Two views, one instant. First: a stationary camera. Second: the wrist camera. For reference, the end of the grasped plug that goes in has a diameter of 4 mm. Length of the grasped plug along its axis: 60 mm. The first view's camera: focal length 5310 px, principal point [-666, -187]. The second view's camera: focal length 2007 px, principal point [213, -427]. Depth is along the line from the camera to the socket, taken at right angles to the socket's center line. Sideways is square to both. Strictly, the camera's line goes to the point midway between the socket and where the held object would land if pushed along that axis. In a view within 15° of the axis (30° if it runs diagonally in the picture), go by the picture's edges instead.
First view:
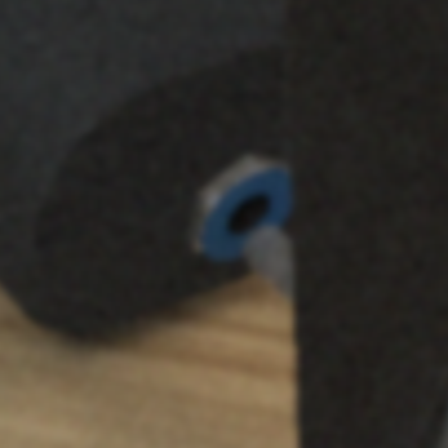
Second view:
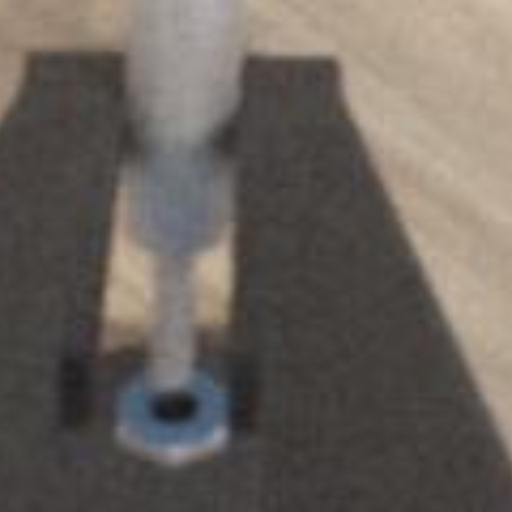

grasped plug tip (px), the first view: [257, 240]
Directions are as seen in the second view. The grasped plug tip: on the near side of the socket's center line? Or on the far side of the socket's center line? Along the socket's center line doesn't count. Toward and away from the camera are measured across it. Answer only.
far side
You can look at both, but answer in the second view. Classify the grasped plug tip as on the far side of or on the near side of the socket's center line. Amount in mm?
far side, 2.1 mm
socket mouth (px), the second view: [173, 407]
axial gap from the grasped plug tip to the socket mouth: 1.4 mm
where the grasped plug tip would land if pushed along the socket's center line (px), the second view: [169, 390]
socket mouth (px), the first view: [248, 213]
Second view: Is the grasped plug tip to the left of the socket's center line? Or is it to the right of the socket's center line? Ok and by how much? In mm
left, 0.3 mm
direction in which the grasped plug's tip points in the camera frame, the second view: [-0.04, 0.92, 0.39]
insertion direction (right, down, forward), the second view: [-0.01, 0.95, 0.31]
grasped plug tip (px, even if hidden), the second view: [170, 378]
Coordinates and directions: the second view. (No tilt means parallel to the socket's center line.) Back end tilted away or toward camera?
toward
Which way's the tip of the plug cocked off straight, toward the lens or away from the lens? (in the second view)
Away
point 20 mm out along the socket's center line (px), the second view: [174, 215]
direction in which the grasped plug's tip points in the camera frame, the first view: [-0.45, -0.52, 0.73]
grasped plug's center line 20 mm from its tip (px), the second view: [177, 200]
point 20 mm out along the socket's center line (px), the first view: [390, 365]
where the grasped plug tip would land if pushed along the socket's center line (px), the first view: [248, 230]
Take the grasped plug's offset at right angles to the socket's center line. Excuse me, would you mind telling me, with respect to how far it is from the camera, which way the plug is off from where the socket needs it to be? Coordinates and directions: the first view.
Too far from the camera
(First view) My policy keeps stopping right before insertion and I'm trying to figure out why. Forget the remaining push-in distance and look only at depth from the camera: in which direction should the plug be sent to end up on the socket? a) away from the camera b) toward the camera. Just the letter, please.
b
